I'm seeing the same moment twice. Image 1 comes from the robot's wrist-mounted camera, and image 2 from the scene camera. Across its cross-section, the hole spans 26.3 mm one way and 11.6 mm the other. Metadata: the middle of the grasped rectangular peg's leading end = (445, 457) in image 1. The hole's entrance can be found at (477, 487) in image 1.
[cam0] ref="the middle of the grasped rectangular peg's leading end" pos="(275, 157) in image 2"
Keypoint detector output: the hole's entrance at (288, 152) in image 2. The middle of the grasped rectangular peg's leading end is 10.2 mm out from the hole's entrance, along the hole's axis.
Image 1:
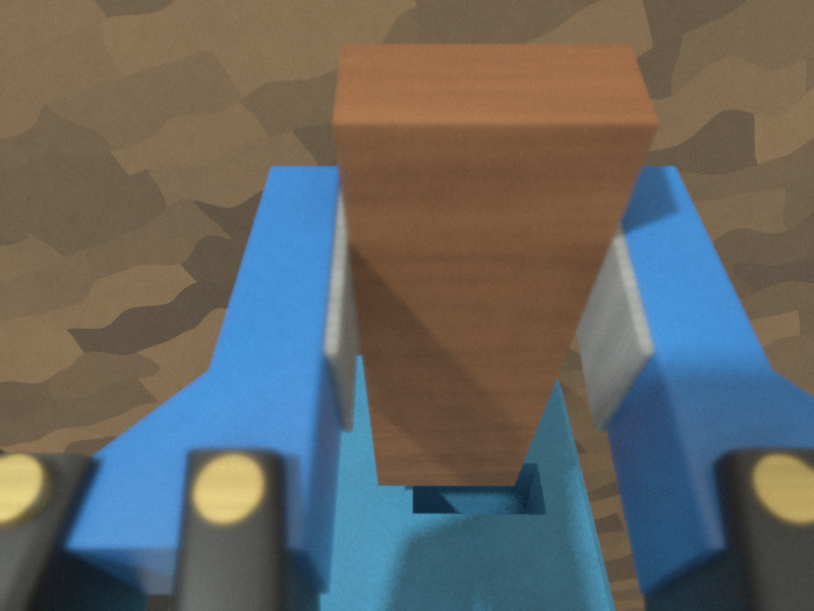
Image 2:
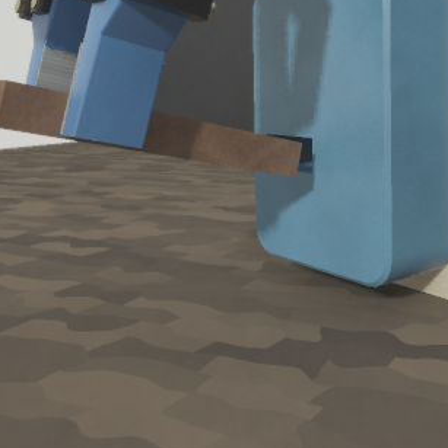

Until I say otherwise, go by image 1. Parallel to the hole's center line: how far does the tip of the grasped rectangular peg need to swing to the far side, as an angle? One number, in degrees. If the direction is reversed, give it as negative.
-14
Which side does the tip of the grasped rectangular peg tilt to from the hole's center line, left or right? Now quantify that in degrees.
1 deg left
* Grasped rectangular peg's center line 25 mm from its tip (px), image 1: (452, 399)
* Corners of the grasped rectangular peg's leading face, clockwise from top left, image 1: (379, 431), (508, 431), (514, 485), (378, 485)
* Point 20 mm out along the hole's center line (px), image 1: (486, 426)
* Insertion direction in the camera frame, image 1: [-0.02, 0.76, 0.65]
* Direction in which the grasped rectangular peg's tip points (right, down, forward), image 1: [0.00, 0.59, 0.81]
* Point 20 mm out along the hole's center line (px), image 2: (237, 157)
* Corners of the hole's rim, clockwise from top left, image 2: (267, 133), (312, 137), (312, 173), (267, 166)
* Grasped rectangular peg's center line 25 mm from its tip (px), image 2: (206, 144)
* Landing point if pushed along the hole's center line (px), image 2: (301, 154)
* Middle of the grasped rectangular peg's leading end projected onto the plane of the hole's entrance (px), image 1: (442, 487)
